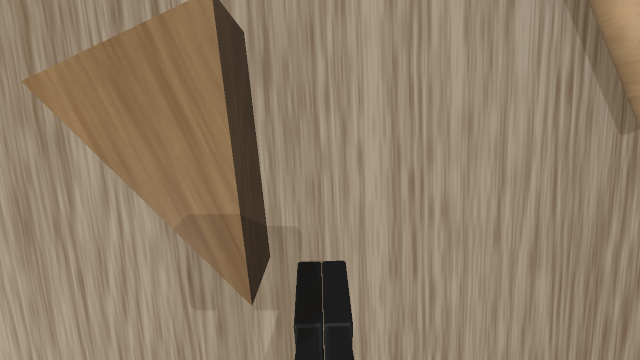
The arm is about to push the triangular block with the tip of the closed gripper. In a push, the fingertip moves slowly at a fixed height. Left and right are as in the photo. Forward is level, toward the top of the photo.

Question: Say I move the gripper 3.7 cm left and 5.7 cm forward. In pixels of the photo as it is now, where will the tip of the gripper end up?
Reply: (215, 127)

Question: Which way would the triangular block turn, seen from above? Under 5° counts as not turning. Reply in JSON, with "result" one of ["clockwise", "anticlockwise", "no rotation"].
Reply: {"result": "no rotation"}
